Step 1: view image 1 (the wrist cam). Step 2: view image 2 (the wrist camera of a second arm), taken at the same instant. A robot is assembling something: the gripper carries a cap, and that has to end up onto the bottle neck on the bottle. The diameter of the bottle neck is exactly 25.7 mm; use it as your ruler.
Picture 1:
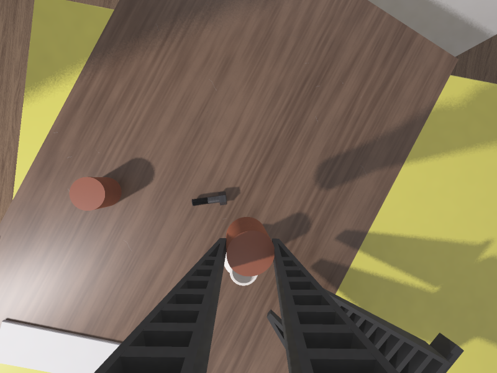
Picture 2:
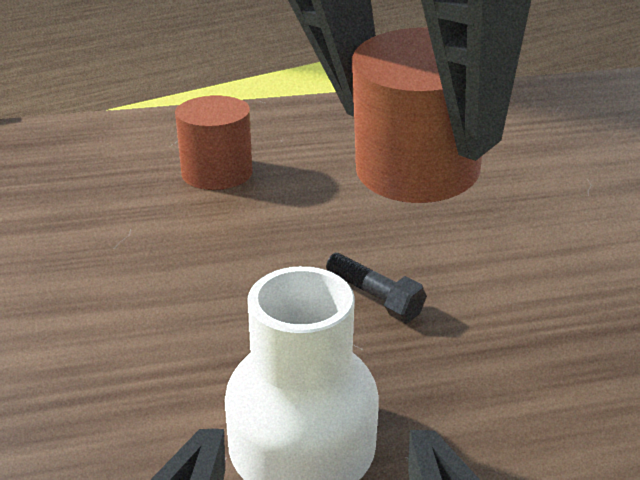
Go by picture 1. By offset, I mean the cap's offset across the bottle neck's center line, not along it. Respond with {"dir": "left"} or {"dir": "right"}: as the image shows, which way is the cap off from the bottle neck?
{"dir": "right"}
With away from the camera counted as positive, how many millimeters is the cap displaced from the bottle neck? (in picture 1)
-37.1 mm
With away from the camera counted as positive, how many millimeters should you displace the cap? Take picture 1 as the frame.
37.1 mm
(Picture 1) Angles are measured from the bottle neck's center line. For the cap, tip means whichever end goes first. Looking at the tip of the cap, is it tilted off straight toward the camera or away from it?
Toward
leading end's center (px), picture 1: [246, 236]
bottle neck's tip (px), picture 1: [244, 271]
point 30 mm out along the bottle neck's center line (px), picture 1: [246, 289]
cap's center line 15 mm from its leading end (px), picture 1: [248, 244]
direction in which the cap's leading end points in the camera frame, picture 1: [-0.12, -0.15, 0.98]
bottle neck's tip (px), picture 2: [301, 296]
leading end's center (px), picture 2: [417, 166]
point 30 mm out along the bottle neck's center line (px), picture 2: [300, 188]
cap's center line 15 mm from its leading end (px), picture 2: [419, 114]
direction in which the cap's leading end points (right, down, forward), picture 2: [0.06, 0.77, 0.64]
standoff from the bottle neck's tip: 22.5 mm
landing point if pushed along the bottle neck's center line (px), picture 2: [411, 241]
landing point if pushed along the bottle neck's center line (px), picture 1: [244, 229]
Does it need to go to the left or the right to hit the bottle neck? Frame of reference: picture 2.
left
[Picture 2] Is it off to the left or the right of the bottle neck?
right
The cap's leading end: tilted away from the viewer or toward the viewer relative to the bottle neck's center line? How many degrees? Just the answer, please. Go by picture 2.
6.2 deg away
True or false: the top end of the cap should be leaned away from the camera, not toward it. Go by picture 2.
True
